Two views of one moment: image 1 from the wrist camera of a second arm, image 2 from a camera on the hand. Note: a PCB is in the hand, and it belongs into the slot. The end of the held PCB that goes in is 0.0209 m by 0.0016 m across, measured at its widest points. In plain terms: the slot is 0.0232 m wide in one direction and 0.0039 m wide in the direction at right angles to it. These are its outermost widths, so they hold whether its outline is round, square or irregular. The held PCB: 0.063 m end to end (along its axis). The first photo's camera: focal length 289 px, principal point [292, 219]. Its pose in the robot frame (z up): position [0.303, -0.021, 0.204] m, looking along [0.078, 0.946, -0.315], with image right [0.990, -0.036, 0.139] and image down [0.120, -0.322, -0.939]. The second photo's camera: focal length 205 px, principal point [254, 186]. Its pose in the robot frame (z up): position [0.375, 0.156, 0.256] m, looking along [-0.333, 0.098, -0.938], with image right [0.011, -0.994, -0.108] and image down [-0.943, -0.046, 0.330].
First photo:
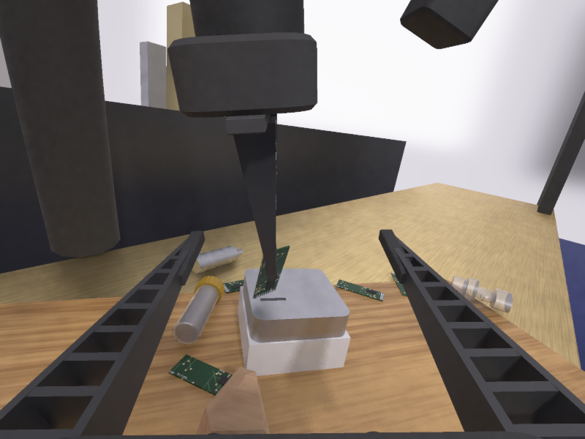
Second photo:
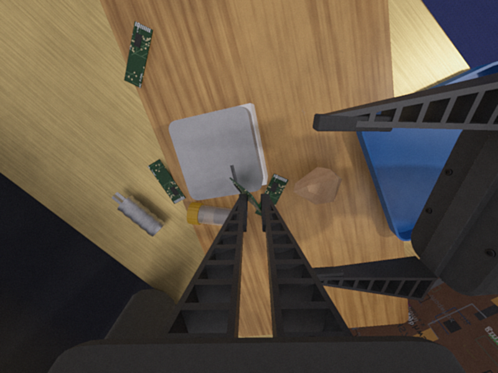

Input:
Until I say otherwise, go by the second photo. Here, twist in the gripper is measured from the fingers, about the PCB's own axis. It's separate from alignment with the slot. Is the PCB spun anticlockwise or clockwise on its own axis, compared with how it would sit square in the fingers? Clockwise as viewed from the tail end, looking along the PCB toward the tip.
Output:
Anticlockwise
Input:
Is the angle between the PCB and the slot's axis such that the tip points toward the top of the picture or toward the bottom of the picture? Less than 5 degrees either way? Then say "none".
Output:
none
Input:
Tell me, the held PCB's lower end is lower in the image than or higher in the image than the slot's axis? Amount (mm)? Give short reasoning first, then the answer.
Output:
Tip at [235, 185], slot at [234, 175]
Gap along the axis ≈ 5.9 mm
Pushed straight in, it lands at [236, 183]
Its miss has a component of 7.6 px toward the bottom of the picture
Scale that way ≈ 0.91 px/mm
Offset = 7.6 / 0.91 = 8.4 mm
So: 8.4 mm lower
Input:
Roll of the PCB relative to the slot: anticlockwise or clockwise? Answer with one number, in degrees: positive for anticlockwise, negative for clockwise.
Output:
21
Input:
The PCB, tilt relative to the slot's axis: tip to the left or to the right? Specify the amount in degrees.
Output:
27 degrees left
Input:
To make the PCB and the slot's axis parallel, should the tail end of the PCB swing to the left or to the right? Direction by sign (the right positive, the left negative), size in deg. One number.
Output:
-27
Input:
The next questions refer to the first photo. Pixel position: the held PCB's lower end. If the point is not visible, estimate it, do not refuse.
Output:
[264, 293]
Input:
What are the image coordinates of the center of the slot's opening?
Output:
[273, 299]
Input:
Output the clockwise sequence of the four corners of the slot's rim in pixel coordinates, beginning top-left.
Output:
[259, 298], [285, 297], [286, 300], [260, 301]
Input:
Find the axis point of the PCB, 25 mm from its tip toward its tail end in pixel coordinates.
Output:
[268, 278]
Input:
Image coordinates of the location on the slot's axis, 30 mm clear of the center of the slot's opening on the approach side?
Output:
[277, 269]
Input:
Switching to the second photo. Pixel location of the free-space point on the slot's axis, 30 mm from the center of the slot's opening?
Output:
[227, 185]
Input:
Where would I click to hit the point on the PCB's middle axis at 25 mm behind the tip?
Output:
[242, 191]
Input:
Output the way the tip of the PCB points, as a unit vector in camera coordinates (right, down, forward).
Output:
[-0.36, -0.24, 0.90]
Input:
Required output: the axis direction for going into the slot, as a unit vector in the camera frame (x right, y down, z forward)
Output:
[0.11, -0.33, 0.94]
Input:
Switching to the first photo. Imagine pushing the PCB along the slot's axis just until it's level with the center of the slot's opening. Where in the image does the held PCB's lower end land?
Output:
[263, 299]
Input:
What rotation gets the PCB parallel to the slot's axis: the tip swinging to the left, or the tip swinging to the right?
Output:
Right
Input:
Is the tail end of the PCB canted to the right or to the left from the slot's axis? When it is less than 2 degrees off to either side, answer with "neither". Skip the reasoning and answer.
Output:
Right
